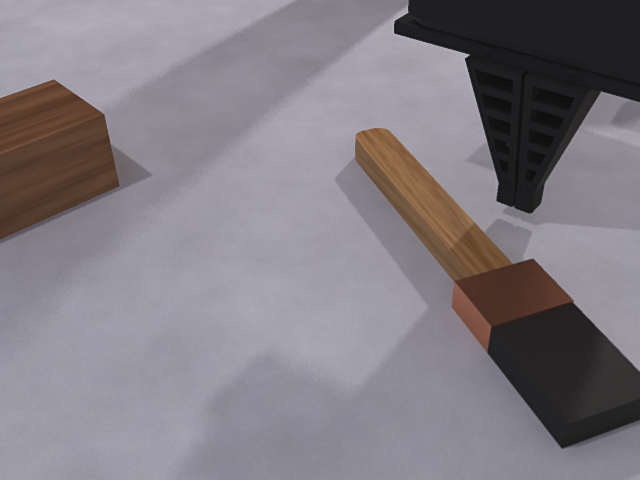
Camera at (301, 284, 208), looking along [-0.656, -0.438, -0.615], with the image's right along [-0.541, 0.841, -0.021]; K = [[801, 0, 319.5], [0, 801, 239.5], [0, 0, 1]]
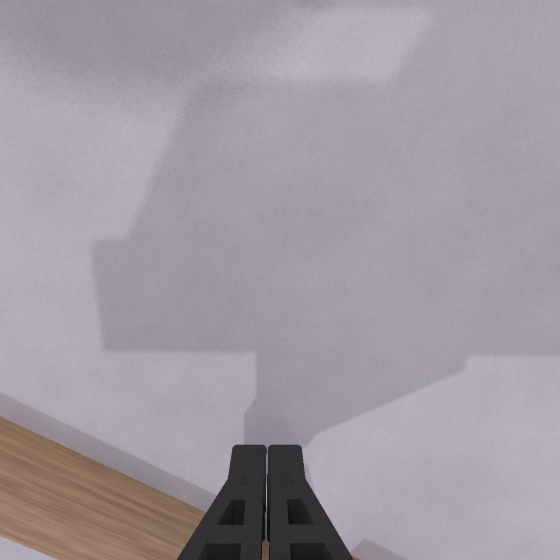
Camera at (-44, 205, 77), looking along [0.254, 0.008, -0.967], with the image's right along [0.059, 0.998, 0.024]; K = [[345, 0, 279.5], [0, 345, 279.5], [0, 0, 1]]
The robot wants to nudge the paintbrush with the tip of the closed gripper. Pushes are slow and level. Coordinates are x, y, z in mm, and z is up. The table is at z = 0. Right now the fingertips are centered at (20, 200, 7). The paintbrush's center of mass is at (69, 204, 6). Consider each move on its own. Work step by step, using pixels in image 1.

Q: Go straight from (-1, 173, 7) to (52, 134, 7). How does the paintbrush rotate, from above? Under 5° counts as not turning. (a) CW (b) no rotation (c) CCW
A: Center of mass: (480, 270)
Path: (480, 161) to (350, 193)
Looking along the push, its line passes 67 mm right of the center of mass.
Pushing on the right turns it counterclockwise.
Answer: c

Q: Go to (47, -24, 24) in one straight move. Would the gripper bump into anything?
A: Path of the gripper's tip: (518, 202) to (93, 72)
Height above the table: 7 mm to 24 mm
After 30 mm, a finger hits the paintbrush at (431, 176).
Answer: Yes
